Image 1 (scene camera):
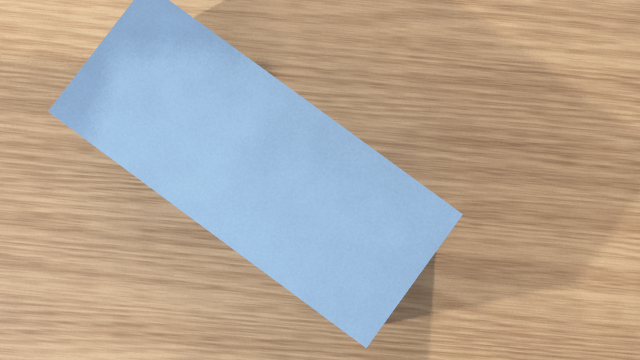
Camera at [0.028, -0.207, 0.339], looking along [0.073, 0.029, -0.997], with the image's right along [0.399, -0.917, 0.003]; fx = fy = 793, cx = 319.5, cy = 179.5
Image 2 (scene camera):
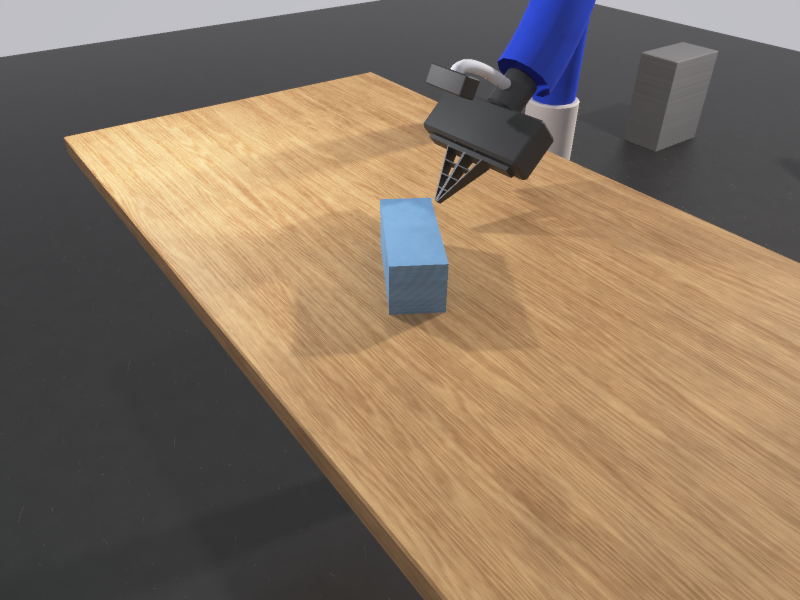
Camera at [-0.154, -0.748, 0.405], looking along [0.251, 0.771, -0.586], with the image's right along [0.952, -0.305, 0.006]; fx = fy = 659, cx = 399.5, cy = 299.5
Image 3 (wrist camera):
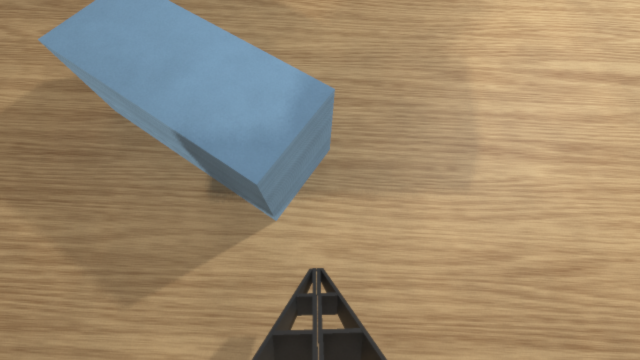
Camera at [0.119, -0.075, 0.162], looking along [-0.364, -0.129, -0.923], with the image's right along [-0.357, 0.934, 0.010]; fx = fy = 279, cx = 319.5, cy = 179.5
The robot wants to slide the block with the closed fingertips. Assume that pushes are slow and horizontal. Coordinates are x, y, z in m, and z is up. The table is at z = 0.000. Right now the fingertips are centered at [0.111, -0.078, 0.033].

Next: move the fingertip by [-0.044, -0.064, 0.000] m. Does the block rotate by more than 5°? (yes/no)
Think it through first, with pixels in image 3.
The push goes from [316, 274] to [233, 145].
In image 3, it goes mostly up.
The center of mass is at [203, 102]. Projected to the push's height, it's at [200, 97].
The push's line passes through the center of mass.
Pushing up, through the center of mass, slides it with almost no turn.
Answer: no

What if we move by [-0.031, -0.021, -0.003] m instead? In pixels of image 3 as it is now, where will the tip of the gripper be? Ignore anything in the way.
[299, 198]

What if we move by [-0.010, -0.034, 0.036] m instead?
[236, 201]

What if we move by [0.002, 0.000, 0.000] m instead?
[314, 278]

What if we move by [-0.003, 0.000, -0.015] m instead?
[319, 271]
